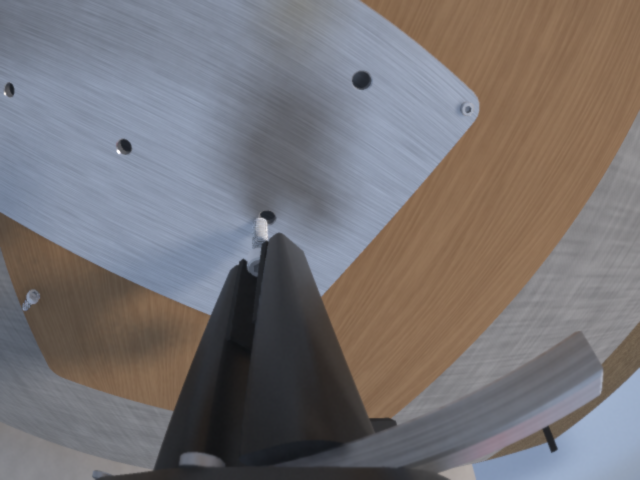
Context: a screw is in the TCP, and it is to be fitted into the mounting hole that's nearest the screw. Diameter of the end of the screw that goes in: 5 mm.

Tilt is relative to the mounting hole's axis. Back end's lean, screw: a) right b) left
a
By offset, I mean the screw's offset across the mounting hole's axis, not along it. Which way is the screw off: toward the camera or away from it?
Away from the camera, 2.4 mm.
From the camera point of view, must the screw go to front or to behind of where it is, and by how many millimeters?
To front, 2.4 mm
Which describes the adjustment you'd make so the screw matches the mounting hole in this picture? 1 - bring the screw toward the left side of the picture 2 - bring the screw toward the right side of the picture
2
